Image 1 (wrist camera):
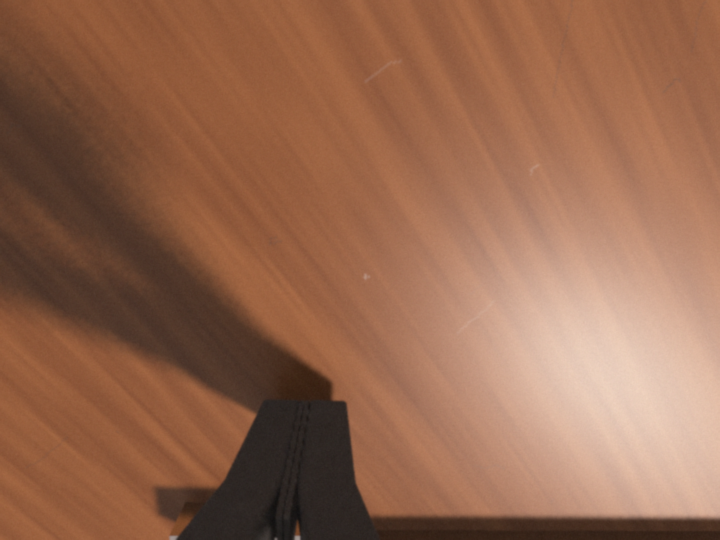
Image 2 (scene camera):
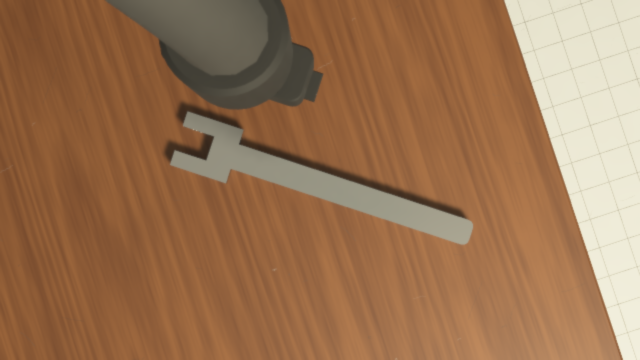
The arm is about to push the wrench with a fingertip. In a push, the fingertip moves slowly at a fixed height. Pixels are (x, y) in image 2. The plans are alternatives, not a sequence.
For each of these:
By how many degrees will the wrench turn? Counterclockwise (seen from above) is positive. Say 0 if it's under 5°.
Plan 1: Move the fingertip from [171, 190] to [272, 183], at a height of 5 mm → 0
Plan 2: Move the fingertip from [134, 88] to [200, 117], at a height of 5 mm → 0
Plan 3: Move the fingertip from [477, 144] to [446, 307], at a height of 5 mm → -25
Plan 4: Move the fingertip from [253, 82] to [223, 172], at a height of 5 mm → 17
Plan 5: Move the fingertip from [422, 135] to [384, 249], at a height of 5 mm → -21
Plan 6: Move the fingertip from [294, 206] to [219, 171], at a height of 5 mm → 0
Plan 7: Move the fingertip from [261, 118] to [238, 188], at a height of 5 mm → 21
